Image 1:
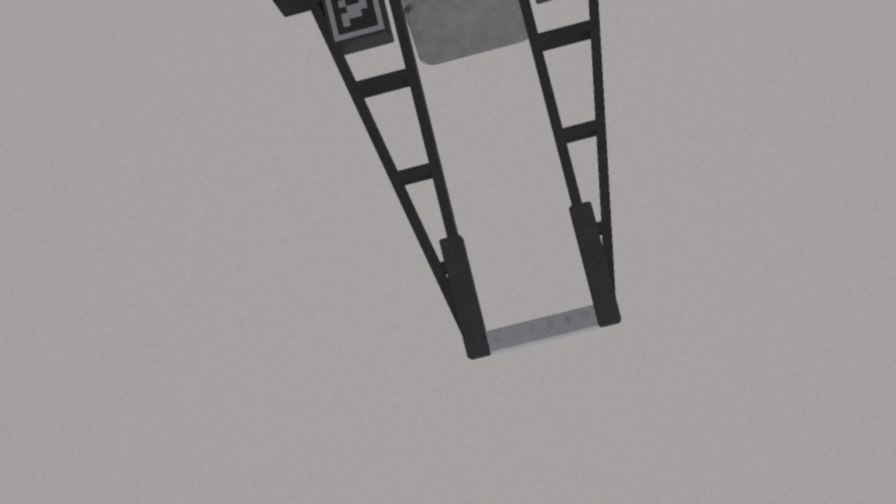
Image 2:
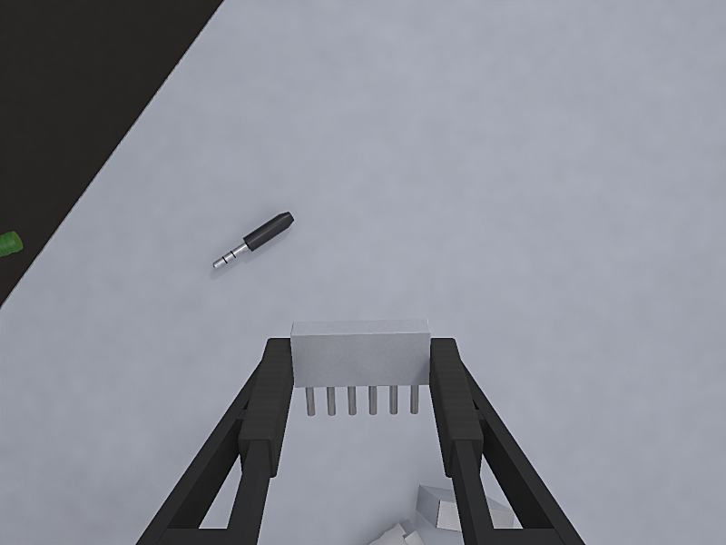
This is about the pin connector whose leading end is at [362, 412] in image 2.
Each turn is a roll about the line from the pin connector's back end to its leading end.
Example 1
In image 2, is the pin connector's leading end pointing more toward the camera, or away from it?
Away
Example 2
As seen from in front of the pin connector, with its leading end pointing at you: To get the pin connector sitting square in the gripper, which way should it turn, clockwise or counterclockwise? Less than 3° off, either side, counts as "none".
none
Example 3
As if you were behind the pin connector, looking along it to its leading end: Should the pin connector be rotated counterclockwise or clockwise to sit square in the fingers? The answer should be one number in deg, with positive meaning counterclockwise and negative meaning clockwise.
0
